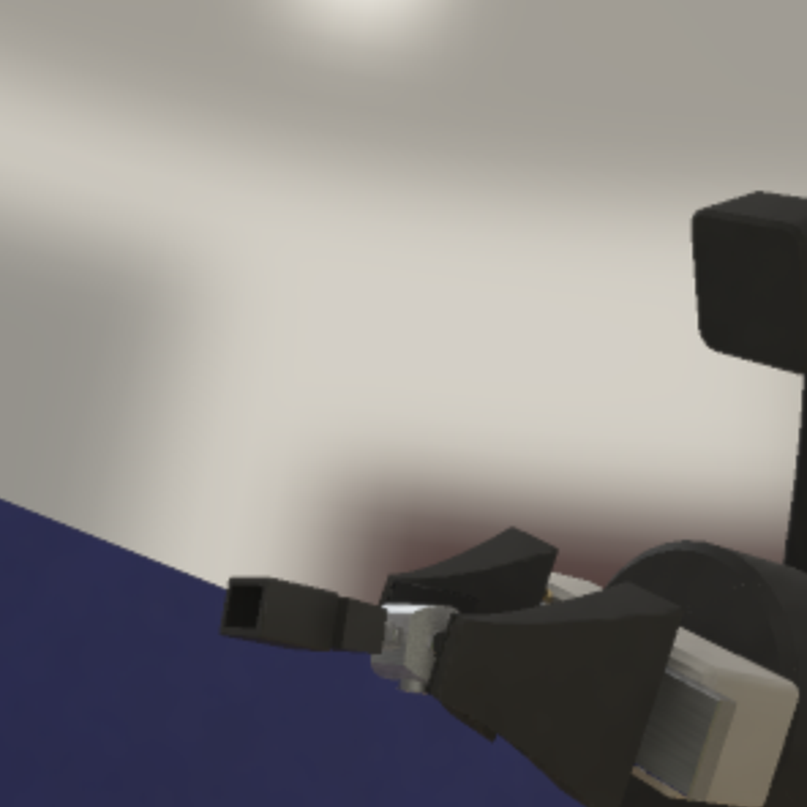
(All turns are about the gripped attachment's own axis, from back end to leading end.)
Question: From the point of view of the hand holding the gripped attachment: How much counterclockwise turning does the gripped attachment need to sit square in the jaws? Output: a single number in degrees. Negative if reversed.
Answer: 18.3

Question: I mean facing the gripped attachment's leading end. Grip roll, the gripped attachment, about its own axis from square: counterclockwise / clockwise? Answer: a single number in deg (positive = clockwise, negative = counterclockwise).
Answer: -18.3

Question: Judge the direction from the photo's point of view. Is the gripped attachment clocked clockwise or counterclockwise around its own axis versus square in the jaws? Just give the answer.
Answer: counterclockwise

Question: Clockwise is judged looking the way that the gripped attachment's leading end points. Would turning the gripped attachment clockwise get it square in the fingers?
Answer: no
